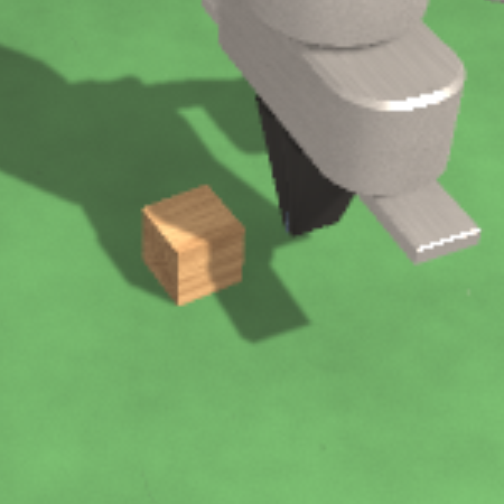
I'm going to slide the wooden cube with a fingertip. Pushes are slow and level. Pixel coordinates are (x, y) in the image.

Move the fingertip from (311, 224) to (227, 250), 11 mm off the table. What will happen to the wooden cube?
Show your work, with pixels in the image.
In the image, it goes mostly left.
The center of mass is at (192, 245).
The push's line passes below the center of mass.
Pushing left, below the center of mass, turns it clockwise.
Answer: It slides, and turns clockwise by about 20° (seen from above).
